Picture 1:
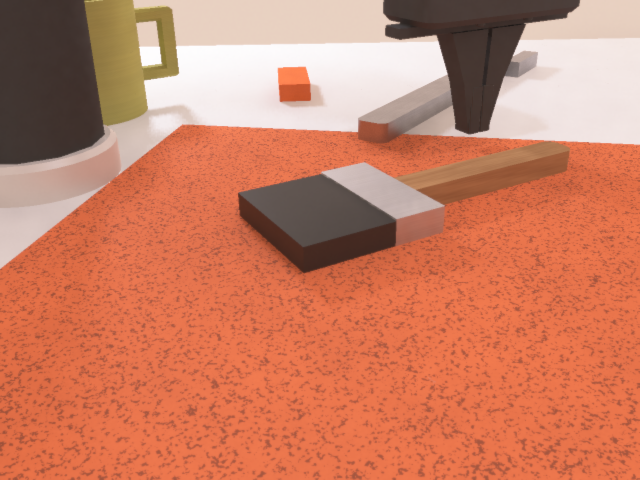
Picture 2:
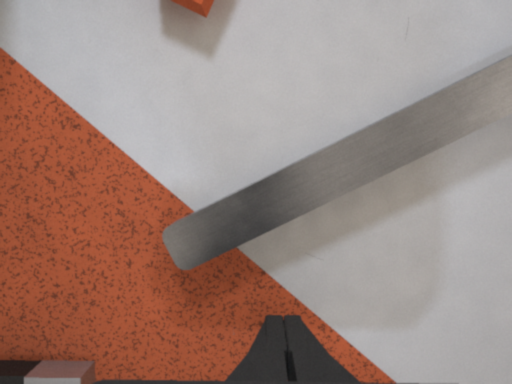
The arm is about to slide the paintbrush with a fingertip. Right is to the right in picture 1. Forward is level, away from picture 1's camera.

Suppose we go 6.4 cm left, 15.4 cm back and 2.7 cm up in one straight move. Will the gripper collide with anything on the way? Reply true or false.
false
